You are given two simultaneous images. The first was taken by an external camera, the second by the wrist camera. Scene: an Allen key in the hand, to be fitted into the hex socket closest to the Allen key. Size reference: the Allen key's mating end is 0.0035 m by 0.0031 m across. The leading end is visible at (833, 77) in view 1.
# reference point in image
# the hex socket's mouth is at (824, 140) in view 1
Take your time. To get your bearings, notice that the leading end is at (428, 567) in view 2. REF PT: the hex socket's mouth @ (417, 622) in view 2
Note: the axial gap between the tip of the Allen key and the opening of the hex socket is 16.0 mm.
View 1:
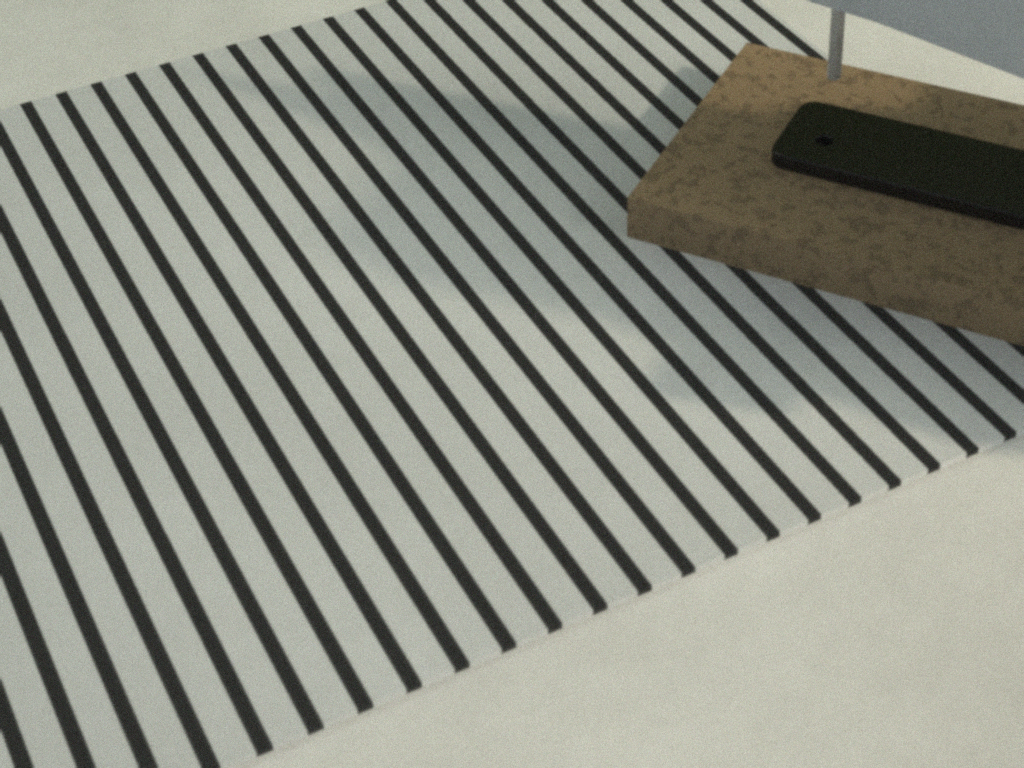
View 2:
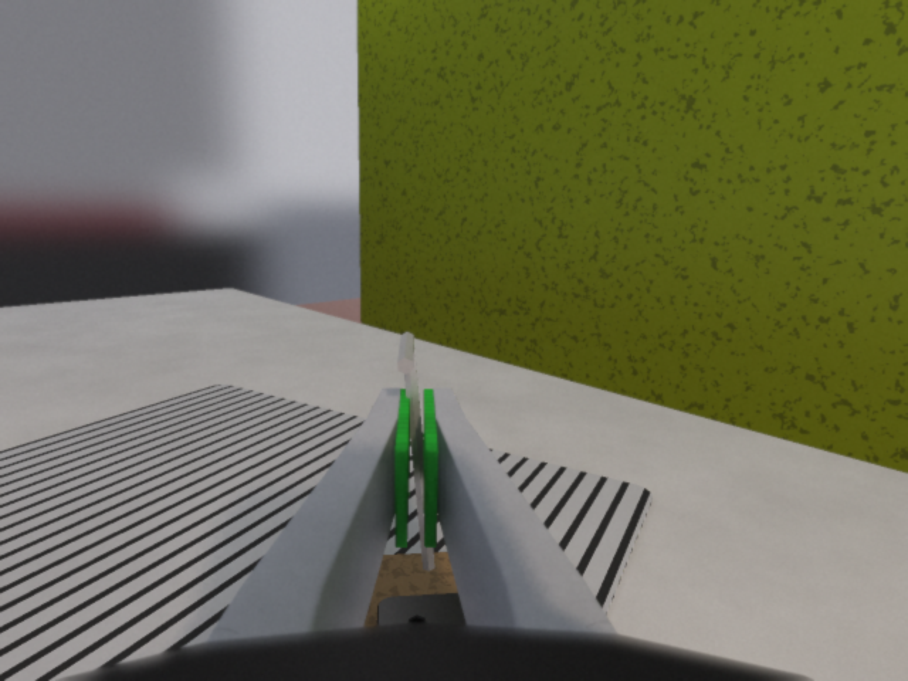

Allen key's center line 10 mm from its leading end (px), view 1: (836, 42)
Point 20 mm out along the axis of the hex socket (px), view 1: (832, 69)
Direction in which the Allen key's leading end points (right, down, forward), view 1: [0.07, 0.68, 0.73]
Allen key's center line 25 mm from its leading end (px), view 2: (420, 479)
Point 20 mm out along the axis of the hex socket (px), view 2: (417, 554)
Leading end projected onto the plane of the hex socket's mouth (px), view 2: (428, 620)
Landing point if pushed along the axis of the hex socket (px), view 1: (828, 133)
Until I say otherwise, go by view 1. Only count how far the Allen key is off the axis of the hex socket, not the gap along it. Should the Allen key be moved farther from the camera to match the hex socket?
No
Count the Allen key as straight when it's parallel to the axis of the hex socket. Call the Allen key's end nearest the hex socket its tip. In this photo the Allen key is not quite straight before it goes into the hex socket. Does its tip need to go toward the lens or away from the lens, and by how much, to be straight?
Toward the lens, 5.3°
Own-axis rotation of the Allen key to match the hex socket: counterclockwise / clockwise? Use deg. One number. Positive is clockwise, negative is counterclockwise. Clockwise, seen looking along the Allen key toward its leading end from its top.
-3.6
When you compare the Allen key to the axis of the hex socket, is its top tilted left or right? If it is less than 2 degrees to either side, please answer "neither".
neither
